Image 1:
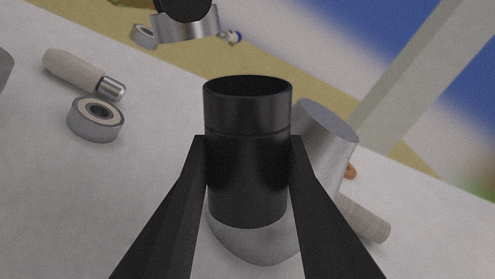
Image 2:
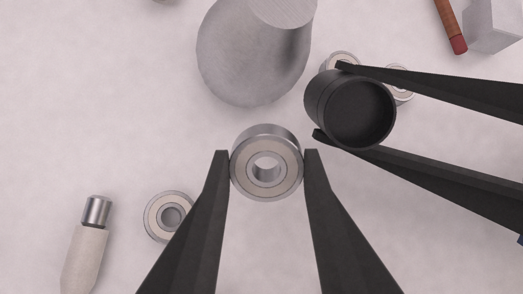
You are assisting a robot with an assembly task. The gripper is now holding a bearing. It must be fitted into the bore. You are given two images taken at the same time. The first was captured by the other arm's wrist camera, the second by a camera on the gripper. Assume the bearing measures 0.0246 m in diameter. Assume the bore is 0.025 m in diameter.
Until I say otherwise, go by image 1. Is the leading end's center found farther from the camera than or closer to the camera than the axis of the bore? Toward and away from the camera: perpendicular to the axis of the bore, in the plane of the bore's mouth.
Farther
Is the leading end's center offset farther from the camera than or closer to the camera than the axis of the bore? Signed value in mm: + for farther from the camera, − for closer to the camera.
32.3
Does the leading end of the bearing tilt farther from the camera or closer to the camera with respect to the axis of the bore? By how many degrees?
2.6 degrees closer
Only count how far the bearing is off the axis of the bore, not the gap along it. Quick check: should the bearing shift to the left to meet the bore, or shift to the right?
It should shift to the right.
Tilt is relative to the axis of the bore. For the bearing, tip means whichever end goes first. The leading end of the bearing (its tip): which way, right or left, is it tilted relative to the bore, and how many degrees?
Right, 8.8°
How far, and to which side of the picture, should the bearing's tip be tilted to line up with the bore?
8.8° to the left
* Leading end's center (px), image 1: [188, 37]
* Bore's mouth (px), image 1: [247, 84]
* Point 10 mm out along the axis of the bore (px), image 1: [247, 51]
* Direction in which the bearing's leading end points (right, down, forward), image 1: [0.16, 0.92, 0.36]
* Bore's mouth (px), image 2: [360, 115]
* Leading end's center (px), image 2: [266, 156]
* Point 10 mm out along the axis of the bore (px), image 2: [369, 120]
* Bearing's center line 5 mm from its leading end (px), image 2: [266, 163]
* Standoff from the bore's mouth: 10.0 mm
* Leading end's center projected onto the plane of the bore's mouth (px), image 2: [264, 149]
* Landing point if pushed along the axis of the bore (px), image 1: [190, 64]
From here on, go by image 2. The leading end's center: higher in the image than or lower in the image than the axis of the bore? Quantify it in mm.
12.3 mm lower
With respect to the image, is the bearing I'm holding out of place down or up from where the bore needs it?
down
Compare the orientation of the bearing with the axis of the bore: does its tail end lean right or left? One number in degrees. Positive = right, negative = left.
-4.2
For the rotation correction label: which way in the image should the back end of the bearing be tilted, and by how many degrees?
Right, 4.2°
